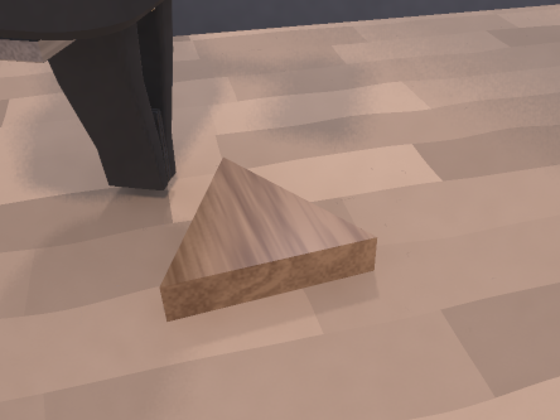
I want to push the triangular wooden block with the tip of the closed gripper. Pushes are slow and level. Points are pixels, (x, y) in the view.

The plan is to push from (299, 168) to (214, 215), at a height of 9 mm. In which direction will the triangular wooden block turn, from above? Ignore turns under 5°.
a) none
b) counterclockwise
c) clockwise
b
